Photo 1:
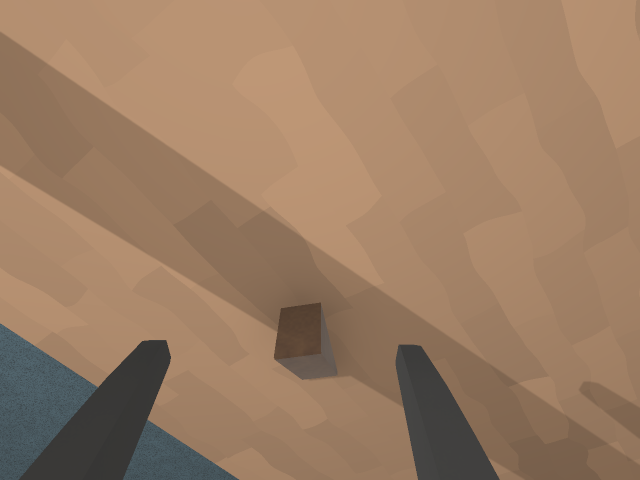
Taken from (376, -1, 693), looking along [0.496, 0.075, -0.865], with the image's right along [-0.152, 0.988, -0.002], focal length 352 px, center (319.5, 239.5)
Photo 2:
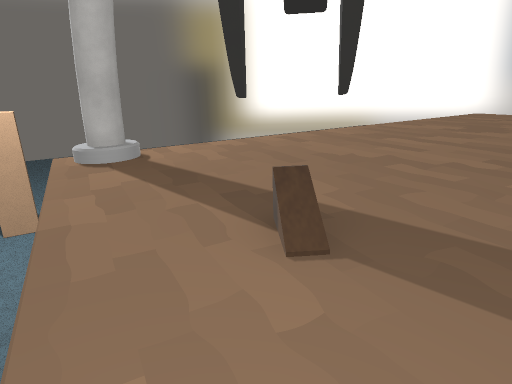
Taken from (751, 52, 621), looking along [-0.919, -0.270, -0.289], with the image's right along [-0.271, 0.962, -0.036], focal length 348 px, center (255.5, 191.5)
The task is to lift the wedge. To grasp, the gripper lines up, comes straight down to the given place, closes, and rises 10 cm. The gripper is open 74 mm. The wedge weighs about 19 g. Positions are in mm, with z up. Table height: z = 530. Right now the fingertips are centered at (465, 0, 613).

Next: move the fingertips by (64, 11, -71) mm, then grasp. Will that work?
Yes

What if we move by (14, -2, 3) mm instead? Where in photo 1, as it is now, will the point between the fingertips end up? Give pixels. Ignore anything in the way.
(272, 387)

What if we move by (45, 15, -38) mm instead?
(313, 357)

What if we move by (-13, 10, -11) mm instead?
(320, 302)

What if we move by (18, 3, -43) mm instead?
(294, 306)
